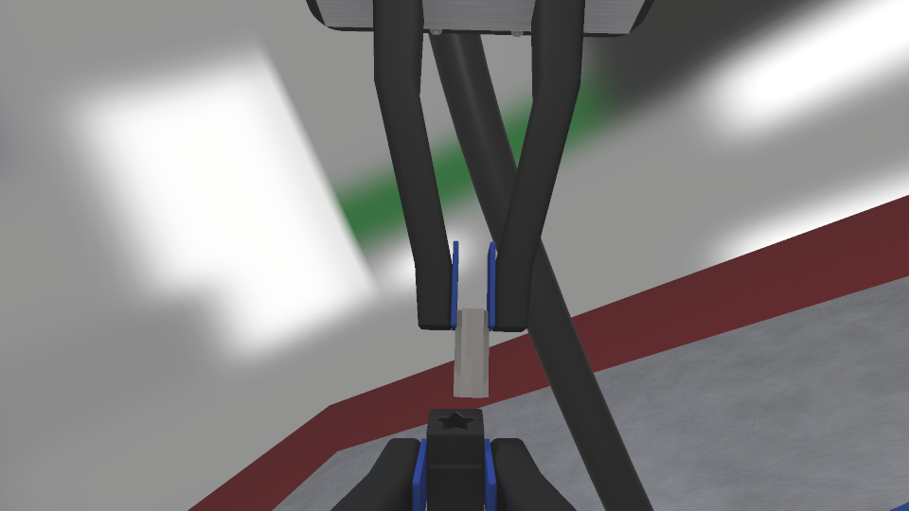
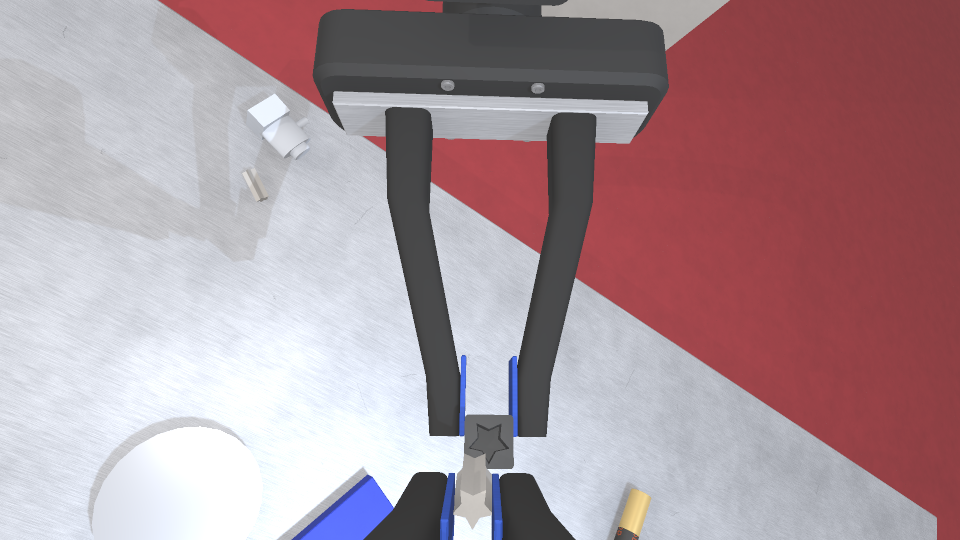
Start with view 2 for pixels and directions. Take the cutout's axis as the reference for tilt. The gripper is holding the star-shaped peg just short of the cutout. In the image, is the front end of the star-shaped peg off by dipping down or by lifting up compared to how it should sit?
up
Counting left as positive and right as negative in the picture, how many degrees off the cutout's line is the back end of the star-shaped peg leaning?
2°
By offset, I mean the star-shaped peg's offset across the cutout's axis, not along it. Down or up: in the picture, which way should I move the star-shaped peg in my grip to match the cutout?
up
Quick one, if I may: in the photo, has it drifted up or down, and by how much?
Down, 8 mm
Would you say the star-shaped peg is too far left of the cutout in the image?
Yes
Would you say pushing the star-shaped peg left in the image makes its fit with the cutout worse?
Yes
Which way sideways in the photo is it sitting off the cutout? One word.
left
